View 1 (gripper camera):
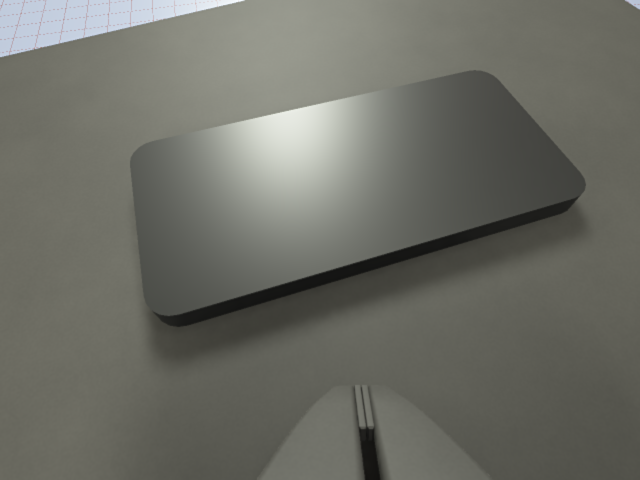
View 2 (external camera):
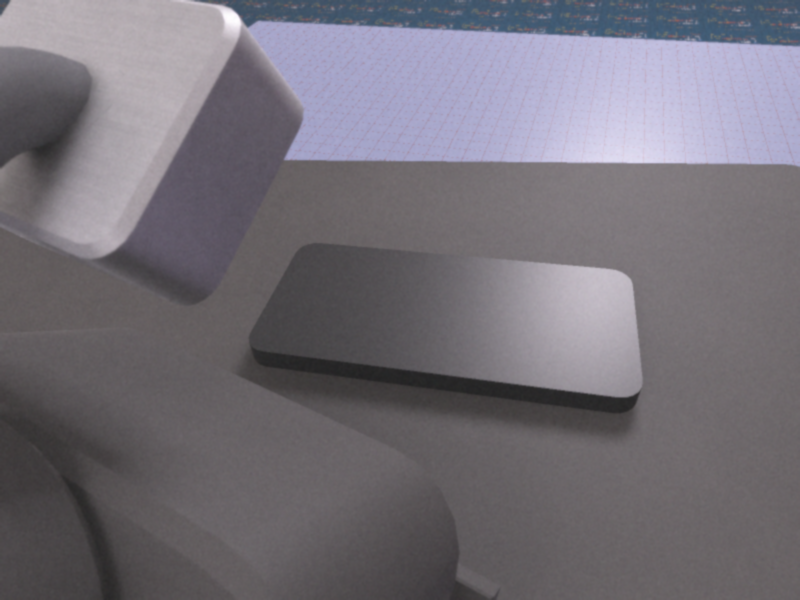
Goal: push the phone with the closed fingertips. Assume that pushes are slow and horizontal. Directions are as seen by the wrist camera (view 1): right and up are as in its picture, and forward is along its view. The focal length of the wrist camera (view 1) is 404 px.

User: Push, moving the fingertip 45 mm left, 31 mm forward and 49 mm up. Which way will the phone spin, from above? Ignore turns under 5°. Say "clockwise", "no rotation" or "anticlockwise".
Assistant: clockwise
